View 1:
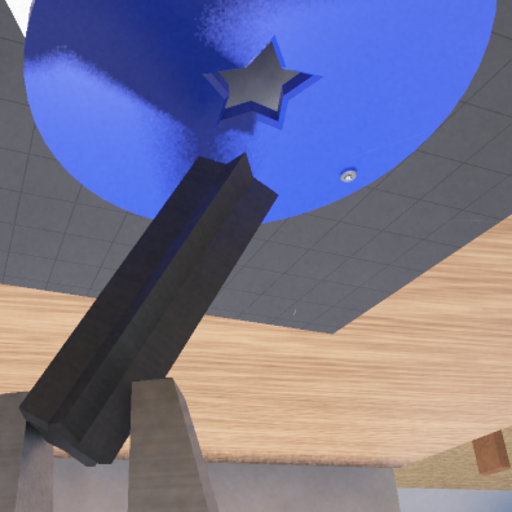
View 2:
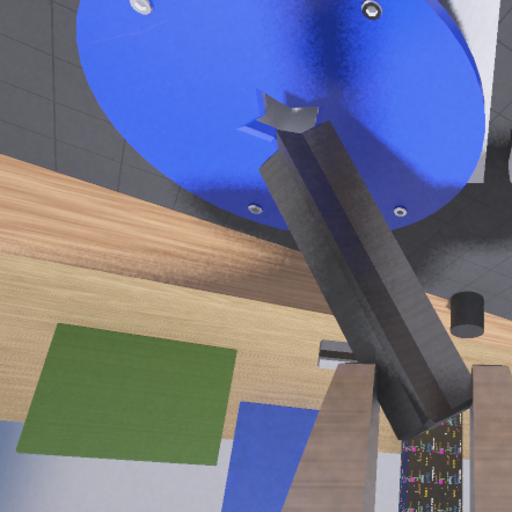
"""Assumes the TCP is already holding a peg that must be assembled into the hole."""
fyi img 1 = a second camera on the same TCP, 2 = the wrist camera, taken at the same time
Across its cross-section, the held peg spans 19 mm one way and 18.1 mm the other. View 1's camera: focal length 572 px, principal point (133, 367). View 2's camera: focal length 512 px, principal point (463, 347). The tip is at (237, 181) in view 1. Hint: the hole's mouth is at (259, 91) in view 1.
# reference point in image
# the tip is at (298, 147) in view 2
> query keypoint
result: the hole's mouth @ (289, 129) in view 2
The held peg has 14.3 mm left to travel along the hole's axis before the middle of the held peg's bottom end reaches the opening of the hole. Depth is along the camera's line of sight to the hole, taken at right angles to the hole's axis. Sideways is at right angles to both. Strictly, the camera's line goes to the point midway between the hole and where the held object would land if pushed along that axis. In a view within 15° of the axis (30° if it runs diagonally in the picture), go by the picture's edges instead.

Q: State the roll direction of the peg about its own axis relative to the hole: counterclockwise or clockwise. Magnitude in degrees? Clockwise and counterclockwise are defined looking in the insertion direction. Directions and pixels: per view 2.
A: 1° clockwise
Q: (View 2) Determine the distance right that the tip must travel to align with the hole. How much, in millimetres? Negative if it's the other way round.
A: -2.7
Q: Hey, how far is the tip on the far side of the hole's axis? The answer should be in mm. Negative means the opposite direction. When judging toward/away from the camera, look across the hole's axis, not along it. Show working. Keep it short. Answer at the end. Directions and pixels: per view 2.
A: View 2: tip at (298, 147), hole at (289, 129)
View 1: tip at (237, 181), hole at (259, 91)
Let g be the gap along the axis, d the offset away from view 2's camera, and s the offset to the right in view 2
s ≈ 2.7 mm
In view 2 it looks 3.0 mm out along the axis: 0.74 g + 0.68 d - 0.01 s = 3.0
In view 1 it looks 16.6 mm out along the axis: 0.69 g - 0.68 d - 0.27 s = 16.6
Solving: g = 14.2 mm, d = -11.0 mm
So: -11.0
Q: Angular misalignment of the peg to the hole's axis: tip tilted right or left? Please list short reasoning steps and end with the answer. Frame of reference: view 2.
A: Tip at (298, 147)
50 mm back along its center line: (403, 342)
If it were straight, that would be at (265, 358)
The difference has a component of 133.7 px right
At about 5.21 px/mm, that's 133.7 / 5.21 = 25.7 mm
Its rear end leans asin(25.7 / 50) = 31° that way, so its tip points left
So: Left
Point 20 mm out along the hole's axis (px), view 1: (267, 167)
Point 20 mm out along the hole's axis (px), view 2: (278, 195)
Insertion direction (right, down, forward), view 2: [0.00, -0.93, 0.38]
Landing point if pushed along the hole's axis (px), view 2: (306, 99)
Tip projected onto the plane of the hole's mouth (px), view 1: (233, 130)
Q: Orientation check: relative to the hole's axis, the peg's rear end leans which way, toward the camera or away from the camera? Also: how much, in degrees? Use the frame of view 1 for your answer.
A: 10° toward
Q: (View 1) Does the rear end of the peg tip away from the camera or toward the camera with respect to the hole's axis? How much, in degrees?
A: 10° toward
